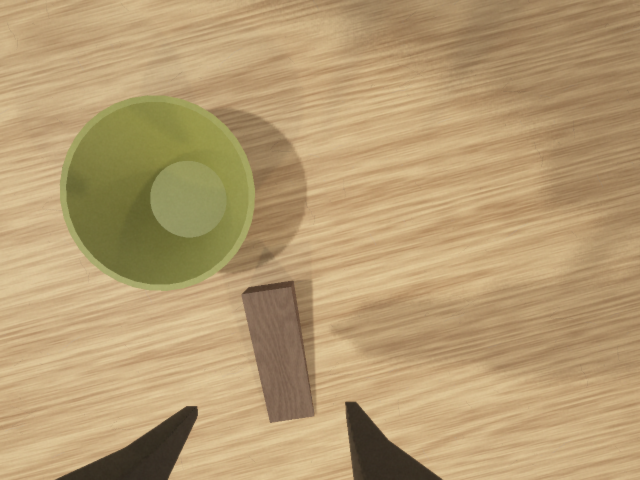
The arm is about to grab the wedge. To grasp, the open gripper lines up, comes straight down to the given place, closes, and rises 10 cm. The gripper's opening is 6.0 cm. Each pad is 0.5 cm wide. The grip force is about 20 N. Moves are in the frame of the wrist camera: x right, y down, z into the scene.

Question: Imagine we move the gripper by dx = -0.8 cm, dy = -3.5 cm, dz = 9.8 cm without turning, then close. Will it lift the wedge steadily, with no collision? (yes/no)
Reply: yes

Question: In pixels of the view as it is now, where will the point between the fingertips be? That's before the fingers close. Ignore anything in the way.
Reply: (280, 288)
